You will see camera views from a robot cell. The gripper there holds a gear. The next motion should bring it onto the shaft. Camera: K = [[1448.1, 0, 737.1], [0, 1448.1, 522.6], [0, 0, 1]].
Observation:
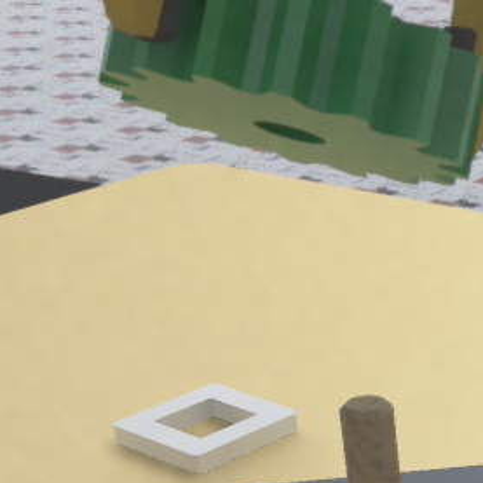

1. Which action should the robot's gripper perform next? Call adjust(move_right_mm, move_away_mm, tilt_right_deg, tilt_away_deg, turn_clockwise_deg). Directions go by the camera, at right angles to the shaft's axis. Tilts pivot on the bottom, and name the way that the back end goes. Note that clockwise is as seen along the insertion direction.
adjust(5.1, 5.9, -18, -24, 0)
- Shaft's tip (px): (365, 403)
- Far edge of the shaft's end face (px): (364, 395)
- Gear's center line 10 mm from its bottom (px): (307, 45)
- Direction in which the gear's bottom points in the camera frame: [-0.21, 0.98, 0.02]
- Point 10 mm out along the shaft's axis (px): (357, 329)
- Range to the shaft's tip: 19.3 cm
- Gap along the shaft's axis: 36.2 mm
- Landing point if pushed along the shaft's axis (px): (326, 425)
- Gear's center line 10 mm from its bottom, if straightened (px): (278, 40)
